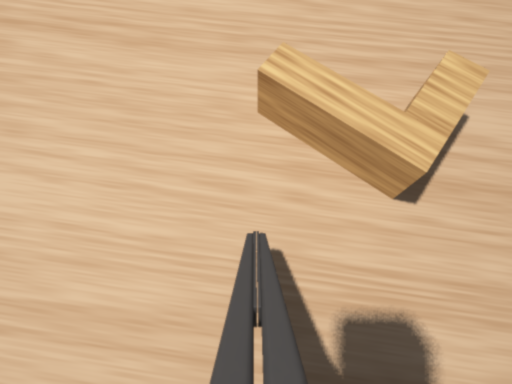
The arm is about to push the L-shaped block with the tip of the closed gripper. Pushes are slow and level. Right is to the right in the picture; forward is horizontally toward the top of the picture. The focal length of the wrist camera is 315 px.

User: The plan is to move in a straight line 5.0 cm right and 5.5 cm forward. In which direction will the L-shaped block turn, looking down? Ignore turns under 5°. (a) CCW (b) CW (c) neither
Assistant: c

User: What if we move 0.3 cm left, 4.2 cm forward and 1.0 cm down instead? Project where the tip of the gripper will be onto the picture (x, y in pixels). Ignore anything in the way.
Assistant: (250, 154)

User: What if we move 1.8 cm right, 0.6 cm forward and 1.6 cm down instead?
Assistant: (297, 234)

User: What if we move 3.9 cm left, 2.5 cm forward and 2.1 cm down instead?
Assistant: (173, 196)
